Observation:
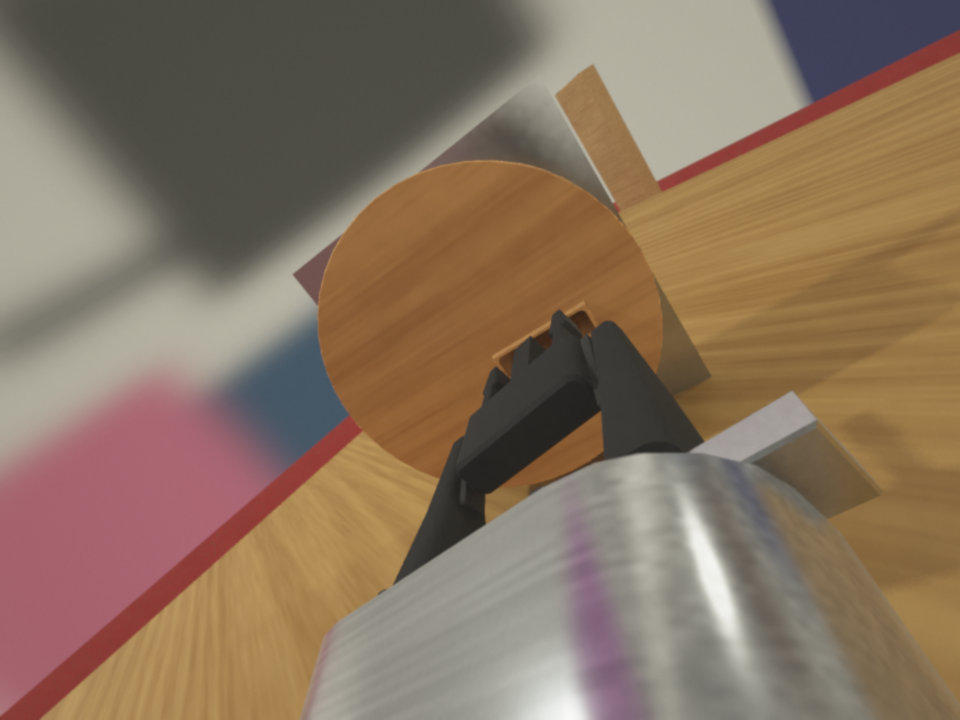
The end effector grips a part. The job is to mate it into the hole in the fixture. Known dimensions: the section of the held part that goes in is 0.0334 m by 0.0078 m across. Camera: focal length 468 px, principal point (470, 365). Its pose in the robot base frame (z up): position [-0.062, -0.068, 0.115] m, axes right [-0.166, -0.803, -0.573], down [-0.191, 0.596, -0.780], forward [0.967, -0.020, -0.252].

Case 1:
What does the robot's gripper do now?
Tilt the part's rear end 2 degrees toward the viewer, pivoting on its leading end. Twist it 12 degrees clockwise, as seen from its rear end. Shift the part 4.5 mm to the right and 5.9 mm away from the viewer. Then slide it straight in.
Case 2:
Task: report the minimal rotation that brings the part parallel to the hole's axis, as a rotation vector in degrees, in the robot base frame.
[1, 1, 2]
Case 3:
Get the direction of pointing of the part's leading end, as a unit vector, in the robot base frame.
[0.92, -0.39, 0.03]
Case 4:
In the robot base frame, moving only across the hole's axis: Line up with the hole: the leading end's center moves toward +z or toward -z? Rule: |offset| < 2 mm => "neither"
-z
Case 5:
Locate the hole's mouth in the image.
(545, 345)
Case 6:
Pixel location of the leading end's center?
(531, 350)
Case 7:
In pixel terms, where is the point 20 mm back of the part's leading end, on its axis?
(529, 380)
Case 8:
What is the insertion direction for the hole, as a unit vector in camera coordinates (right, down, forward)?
[0.13, -0.39, 0.91]
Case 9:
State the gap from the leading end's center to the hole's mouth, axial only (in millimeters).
19.8 mm
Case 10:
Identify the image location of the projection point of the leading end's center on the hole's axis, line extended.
(546, 367)
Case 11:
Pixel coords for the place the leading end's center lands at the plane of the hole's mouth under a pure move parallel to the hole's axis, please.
(532, 329)
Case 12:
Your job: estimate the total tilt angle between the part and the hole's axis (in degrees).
3 degrees
